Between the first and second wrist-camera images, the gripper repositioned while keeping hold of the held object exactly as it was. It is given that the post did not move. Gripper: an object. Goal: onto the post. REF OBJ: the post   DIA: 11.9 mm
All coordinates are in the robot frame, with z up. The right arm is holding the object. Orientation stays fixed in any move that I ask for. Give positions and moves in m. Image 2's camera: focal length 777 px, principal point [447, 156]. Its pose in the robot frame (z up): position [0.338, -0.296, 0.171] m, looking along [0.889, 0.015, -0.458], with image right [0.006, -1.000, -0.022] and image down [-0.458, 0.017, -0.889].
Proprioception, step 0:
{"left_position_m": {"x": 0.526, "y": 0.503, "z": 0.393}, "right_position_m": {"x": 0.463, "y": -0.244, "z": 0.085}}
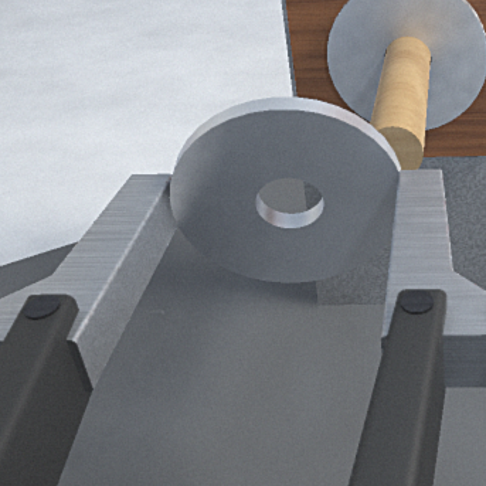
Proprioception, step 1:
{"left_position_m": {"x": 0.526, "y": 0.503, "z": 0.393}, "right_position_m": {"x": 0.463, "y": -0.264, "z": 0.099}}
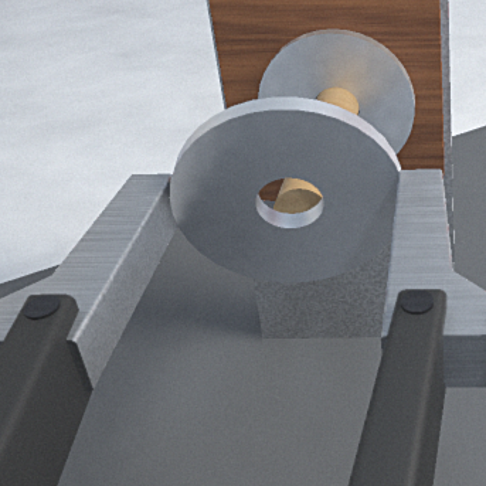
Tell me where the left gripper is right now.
{"x": 0.526, "y": 0.503, "z": 0.393}

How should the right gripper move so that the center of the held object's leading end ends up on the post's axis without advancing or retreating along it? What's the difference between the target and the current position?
{"x": 0.000, "y": 0.001, "z": -0.012}
